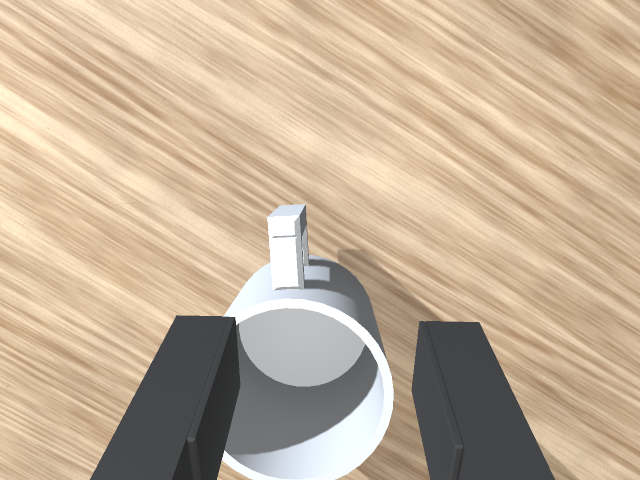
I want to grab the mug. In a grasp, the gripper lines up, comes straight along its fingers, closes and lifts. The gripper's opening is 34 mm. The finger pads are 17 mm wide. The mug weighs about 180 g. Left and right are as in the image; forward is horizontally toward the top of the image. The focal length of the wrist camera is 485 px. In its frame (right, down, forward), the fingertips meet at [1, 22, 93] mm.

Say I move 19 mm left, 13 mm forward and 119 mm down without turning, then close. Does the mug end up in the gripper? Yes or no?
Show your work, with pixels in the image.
Open fingertips: [246, 214] and [324, 216]
Their height above the table: 36 mm
Way in: clear.
The fingers overlap it by 35 mm from their tips.
Width at the pads: 13 mm
Once gripped, the pads press on it head-on.
Weight: about 180 g
Center of mass: [298, 335]
The pads can hold that.
Answer: Yes

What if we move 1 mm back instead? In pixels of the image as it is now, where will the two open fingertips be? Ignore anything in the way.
[238, 356] and [414, 360]

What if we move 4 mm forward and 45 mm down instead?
[267, 275] and [387, 278]
